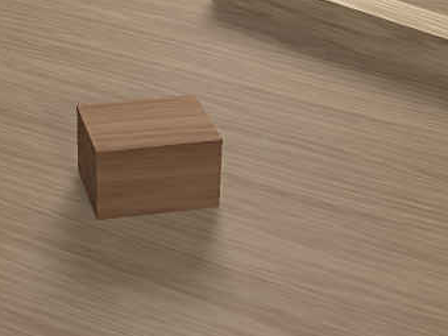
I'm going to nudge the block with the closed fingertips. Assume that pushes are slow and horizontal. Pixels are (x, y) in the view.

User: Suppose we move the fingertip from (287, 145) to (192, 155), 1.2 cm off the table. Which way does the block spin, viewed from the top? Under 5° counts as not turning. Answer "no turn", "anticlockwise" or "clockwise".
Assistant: no turn

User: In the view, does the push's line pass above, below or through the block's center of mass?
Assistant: Through it

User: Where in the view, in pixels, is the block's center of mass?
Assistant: (147, 155)

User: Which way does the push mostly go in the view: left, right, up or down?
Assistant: left
